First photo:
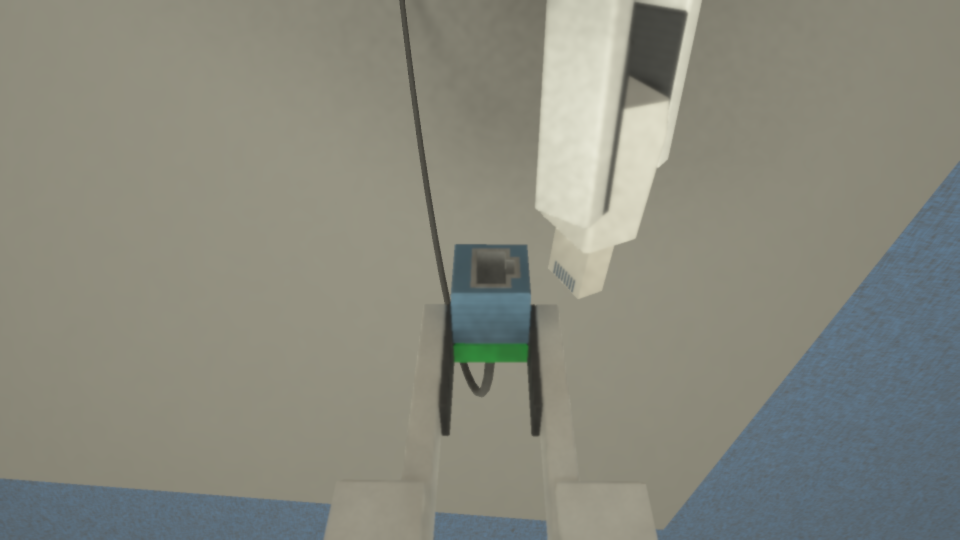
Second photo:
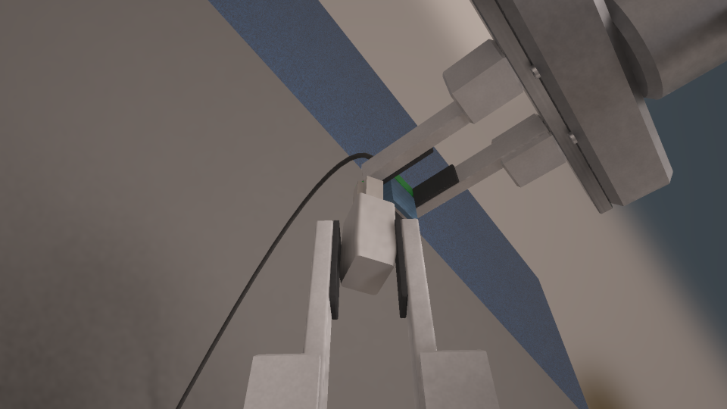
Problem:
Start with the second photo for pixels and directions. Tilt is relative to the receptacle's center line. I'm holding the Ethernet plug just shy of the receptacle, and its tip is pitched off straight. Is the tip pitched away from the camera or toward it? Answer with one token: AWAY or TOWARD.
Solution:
AWAY
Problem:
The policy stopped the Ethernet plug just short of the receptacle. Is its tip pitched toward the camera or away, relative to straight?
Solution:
Its tip is pitched away from the camera.
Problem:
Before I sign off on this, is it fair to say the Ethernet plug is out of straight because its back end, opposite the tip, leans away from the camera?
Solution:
No
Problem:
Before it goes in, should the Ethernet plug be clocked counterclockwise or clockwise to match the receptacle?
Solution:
clockwise
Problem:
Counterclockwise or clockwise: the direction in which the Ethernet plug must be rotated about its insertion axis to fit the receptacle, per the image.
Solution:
clockwise
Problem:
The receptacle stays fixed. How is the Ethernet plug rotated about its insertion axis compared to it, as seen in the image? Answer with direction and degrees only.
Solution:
counterclockwise 30 degrees
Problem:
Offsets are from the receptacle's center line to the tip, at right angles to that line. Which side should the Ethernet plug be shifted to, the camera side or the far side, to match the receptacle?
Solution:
The far side, 19 mm.
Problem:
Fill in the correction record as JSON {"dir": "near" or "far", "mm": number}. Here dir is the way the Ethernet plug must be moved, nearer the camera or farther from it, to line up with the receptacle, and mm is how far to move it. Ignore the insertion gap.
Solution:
{"dir": "far", "mm": 19}
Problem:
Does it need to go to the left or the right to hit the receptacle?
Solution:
right
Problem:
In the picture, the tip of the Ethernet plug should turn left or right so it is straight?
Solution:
left
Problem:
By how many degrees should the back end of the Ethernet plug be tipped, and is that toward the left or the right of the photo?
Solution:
3°, toward the right.
